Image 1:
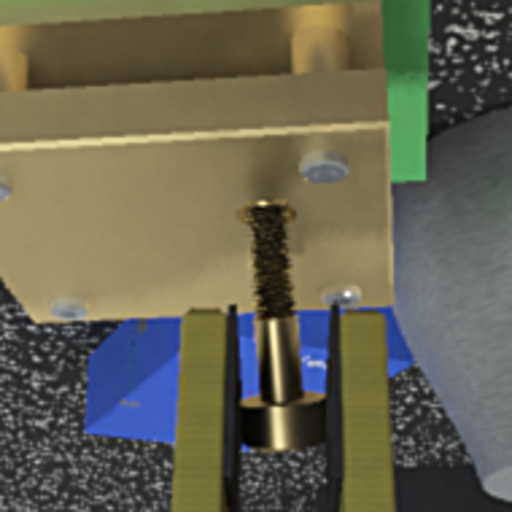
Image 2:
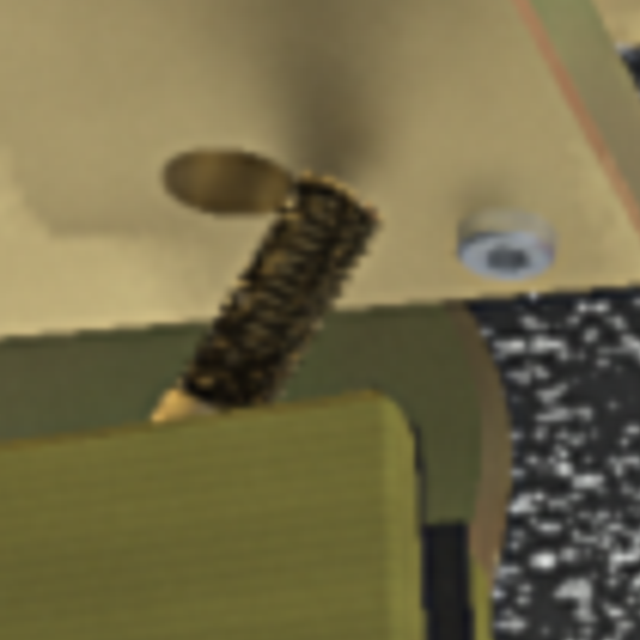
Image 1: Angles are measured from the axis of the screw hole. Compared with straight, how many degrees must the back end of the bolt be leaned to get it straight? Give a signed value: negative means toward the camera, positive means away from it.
-27°
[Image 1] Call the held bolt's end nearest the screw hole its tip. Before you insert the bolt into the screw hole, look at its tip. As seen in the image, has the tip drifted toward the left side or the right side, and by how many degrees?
The left side, 4 degrees
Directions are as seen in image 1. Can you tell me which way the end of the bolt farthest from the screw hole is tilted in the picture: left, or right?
Right
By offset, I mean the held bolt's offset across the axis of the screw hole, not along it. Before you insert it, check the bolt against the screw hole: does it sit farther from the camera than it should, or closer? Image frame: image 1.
Closer
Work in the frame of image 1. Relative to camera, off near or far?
Near
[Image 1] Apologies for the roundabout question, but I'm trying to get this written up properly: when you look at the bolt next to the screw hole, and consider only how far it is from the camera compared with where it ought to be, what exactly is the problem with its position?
It's too close to the camera
